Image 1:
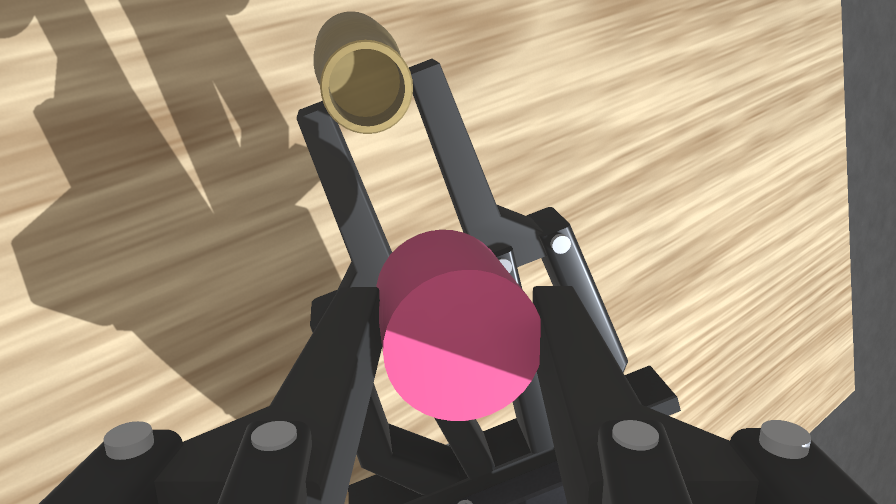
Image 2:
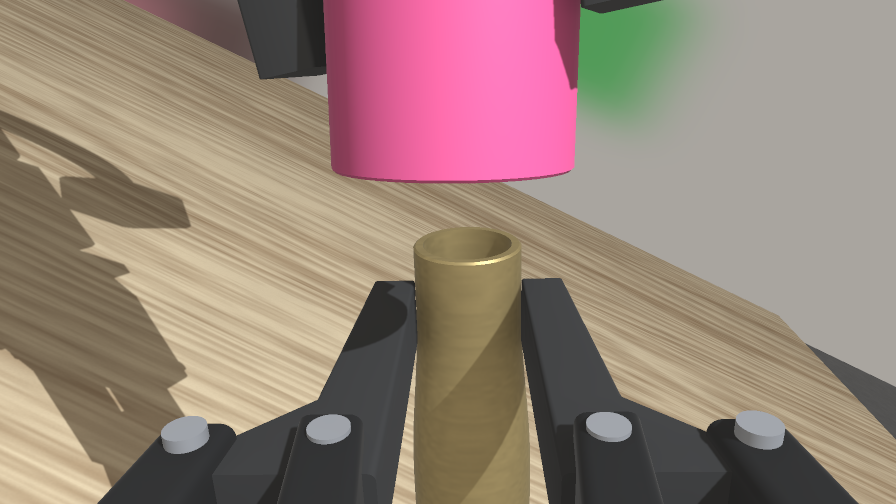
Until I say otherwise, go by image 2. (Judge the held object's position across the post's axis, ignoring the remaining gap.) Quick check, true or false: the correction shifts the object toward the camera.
False

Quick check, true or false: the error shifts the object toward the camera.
True

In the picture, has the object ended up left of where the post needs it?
Yes

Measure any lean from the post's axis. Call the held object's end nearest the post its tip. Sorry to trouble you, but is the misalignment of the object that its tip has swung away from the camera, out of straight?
No
